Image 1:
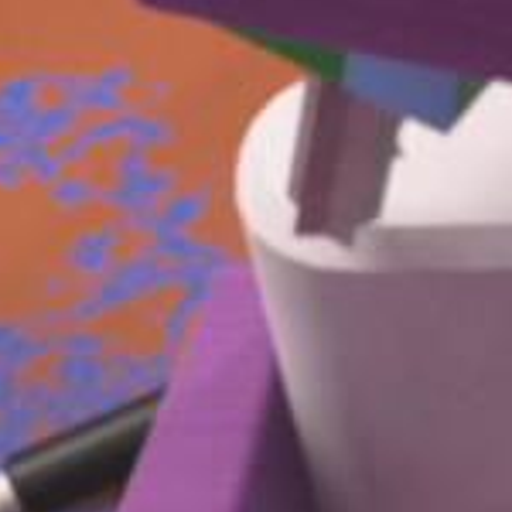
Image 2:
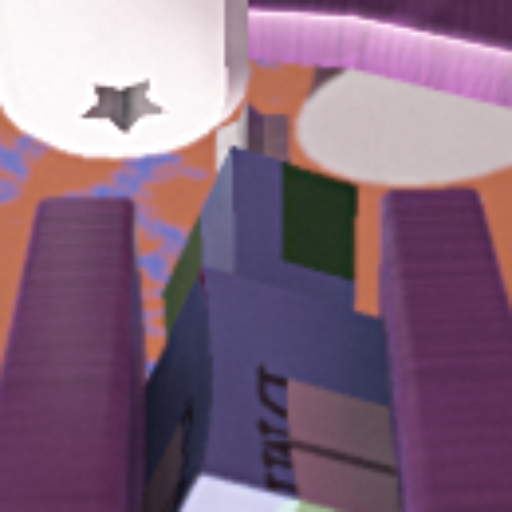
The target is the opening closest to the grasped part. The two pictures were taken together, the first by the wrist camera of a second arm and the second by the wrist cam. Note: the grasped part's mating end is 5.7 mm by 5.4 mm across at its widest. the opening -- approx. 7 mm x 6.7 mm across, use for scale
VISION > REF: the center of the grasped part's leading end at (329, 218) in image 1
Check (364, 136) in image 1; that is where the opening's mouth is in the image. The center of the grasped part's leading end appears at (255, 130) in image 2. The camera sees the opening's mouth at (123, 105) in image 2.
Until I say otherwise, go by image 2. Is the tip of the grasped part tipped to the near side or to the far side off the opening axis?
Far side

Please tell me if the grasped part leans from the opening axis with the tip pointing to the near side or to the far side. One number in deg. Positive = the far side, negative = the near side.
+17

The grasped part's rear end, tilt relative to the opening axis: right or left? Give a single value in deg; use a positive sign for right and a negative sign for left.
-3

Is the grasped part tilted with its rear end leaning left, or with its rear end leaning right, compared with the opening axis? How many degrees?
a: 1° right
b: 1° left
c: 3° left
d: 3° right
c

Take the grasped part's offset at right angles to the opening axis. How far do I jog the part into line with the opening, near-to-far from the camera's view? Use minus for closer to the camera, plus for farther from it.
-1 mm

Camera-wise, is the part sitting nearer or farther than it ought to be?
farther

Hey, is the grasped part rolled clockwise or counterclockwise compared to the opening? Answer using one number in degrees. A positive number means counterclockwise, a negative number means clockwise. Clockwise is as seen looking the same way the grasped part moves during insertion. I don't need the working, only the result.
-22
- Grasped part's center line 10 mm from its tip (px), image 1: (356, 85)
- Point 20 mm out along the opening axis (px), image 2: (136, 323)
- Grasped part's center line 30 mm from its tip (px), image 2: (261, 396)
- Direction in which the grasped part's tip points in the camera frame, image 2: [-0.01, -0.65, 0.76]
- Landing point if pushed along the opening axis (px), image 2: (252, 102)
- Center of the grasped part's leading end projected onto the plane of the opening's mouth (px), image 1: (336, 250)

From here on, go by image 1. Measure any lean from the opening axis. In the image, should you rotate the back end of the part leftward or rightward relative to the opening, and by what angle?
Leftward, 17°

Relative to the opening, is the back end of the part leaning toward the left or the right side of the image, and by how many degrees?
Toward the right side, 17 degrees
